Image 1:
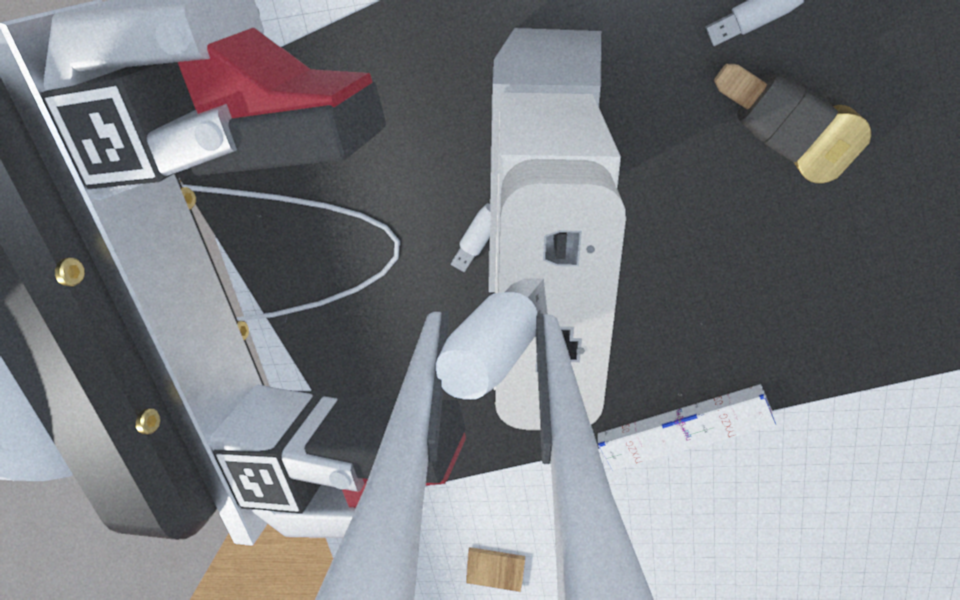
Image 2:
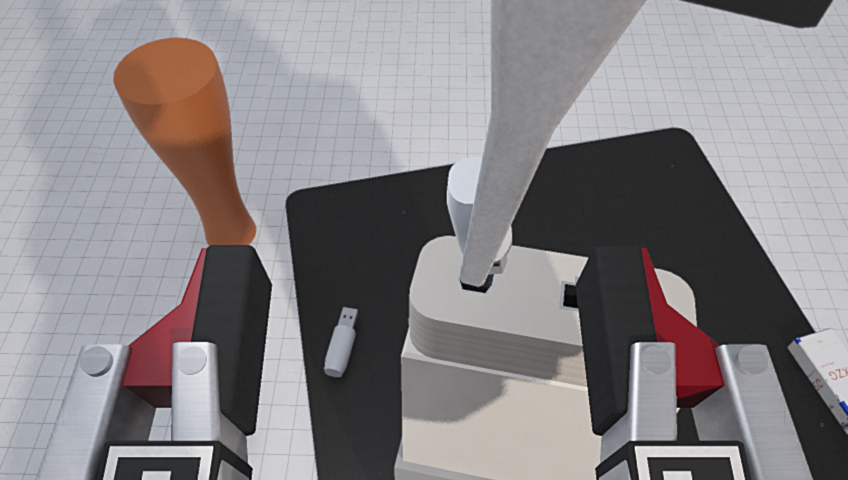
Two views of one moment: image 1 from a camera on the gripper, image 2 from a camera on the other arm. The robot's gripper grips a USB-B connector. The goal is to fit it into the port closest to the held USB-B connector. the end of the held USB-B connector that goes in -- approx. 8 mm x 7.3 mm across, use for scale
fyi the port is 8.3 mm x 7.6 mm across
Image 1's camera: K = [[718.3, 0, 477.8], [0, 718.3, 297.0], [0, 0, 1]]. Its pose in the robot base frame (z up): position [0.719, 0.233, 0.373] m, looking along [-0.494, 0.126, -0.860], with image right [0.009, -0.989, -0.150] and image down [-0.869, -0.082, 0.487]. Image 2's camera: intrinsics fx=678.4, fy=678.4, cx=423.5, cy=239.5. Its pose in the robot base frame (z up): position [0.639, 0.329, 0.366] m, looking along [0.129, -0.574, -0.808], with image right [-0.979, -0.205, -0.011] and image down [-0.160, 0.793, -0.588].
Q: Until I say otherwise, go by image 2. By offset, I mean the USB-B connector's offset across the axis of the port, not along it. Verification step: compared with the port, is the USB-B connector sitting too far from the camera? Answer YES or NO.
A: NO
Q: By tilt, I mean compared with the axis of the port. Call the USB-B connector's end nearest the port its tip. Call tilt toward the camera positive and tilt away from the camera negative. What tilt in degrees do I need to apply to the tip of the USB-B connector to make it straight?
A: +20°
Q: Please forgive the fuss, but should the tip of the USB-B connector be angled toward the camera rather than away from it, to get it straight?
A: Yes
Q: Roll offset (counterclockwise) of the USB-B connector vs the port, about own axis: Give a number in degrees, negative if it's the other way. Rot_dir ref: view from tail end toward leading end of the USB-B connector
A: 10
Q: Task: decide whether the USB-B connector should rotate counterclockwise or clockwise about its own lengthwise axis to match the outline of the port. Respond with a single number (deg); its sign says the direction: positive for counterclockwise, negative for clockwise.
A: -10
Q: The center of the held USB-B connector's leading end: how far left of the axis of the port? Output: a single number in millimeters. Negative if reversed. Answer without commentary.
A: -2.6
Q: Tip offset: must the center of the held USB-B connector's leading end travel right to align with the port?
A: no
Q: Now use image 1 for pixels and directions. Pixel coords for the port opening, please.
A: [561, 248]
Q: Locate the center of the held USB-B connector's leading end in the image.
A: [529, 295]
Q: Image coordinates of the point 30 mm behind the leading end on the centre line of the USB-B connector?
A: [477, 356]
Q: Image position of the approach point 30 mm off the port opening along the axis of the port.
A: [573, 314]
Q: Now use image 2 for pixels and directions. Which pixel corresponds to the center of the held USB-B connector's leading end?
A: [489, 259]
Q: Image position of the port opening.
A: [476, 280]
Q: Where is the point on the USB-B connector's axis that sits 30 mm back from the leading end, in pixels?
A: [477, 198]
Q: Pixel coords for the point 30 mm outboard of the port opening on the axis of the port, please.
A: [485, 193]
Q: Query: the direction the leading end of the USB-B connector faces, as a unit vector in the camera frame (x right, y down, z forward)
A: [0.16, 0.41, 0.90]
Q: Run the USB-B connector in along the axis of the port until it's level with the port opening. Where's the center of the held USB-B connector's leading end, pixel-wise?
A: [483, 306]
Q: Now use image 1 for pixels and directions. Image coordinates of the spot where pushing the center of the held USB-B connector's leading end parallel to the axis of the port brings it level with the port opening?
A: [527, 259]
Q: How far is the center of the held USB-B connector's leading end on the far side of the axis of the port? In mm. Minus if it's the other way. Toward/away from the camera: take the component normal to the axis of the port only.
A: 1.8
